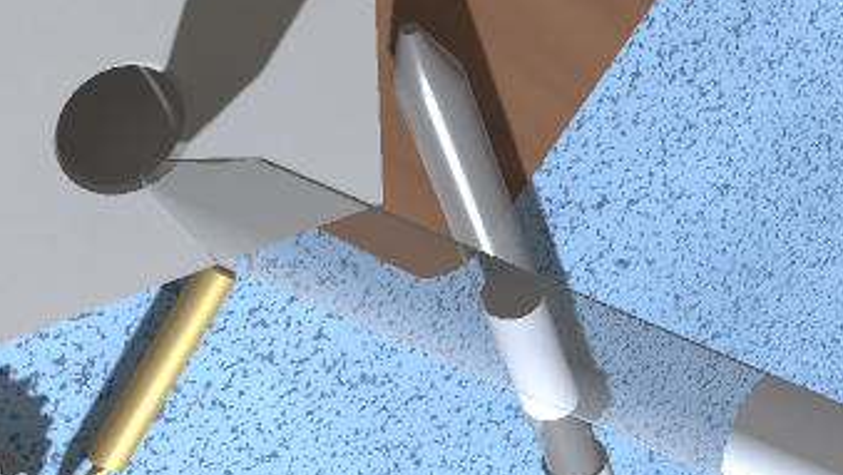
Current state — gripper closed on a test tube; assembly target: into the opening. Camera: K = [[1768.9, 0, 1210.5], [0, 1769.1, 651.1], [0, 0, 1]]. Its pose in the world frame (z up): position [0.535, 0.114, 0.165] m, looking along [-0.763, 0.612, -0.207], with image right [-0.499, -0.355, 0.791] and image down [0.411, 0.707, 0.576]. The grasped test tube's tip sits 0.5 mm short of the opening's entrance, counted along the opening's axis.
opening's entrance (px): (126, 129)
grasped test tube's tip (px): (151, 173)
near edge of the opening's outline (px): (80, 93)
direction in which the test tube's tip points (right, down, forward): [-0.92, -0.39, 0.03]
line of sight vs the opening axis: 45 degrees
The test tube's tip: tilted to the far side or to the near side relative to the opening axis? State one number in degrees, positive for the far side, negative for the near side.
-8
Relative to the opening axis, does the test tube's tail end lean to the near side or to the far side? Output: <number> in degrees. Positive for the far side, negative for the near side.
8
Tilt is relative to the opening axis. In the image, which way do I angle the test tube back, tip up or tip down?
Tip up
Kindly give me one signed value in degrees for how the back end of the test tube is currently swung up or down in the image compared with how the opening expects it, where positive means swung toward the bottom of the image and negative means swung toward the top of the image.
-14°
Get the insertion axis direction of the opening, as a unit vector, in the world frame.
[0.00, 0.00, -1.00]
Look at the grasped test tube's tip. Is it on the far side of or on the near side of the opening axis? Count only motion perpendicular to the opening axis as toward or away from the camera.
far side
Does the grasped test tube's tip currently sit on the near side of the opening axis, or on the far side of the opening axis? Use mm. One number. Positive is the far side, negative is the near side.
3.8
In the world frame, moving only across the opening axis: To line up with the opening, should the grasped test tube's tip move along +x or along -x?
+x
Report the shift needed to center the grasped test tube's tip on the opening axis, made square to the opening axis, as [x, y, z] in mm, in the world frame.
[1.5, -3.7, 0.0]
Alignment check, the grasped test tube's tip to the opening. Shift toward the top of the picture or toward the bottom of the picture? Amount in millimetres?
up, 1.4 mm
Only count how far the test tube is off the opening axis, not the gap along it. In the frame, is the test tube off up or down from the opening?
down
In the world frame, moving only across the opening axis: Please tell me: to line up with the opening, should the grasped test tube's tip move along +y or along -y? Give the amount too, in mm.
-y, 3.7 mm
